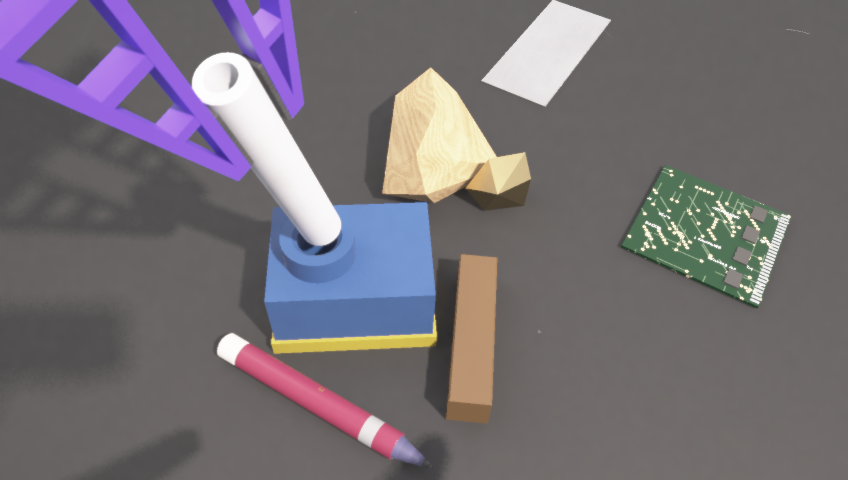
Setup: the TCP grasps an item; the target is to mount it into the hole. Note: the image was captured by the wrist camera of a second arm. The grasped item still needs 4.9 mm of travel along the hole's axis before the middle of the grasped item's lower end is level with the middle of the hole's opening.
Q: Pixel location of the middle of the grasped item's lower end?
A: [321, 226]
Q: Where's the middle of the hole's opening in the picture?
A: [317, 236]
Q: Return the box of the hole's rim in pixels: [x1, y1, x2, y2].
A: [296, 220, 337, 252]
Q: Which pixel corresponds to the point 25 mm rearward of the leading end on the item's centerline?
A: [300, 196]
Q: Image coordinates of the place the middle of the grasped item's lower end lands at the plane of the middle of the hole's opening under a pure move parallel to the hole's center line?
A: [322, 235]
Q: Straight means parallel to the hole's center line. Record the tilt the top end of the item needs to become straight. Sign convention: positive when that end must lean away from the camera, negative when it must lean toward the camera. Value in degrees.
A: 14.9°
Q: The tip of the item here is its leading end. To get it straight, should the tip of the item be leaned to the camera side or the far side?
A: Lean it 14.9° to the camera side.
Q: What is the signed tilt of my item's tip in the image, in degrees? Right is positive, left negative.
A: 11.5°
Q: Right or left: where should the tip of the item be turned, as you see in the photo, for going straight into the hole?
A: left
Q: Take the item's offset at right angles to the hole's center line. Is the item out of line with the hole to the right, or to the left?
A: right
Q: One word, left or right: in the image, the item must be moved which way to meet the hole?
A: left
